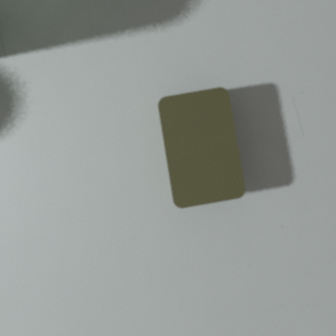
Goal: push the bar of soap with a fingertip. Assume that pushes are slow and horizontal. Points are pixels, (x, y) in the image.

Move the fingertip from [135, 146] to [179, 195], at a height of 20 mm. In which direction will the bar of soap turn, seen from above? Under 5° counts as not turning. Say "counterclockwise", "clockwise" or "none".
counterclockwise
